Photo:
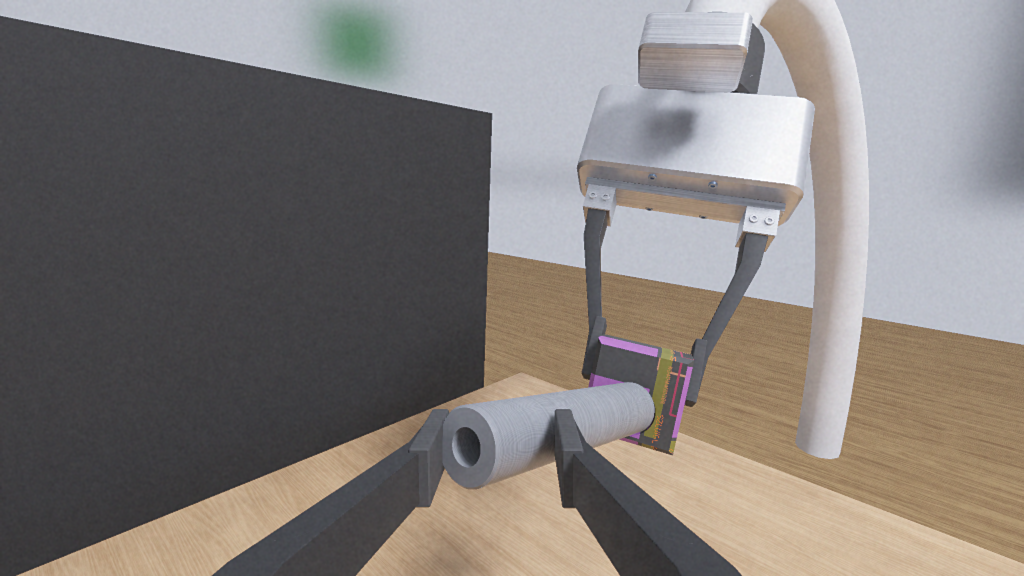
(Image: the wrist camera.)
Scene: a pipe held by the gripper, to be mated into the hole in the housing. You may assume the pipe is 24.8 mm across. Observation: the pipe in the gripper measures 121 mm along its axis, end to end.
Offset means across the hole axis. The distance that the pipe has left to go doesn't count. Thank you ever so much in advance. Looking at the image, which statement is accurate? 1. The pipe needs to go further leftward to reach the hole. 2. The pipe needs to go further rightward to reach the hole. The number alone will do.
1

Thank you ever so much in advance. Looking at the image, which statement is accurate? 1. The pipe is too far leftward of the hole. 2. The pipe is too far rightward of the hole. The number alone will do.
2

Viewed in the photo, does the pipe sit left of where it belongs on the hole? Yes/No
No

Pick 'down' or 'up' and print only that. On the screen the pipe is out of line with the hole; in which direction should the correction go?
down

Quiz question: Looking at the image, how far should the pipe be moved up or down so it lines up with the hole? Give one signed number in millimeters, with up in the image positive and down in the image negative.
-3 mm

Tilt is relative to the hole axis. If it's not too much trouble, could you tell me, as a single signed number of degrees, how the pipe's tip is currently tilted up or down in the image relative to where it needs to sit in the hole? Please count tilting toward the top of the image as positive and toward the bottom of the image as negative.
-5°

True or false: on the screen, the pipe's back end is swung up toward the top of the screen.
True

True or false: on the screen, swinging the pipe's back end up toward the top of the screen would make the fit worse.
True

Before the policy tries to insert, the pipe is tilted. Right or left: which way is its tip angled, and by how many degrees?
Right, 20 degrees

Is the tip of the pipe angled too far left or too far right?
Too far right
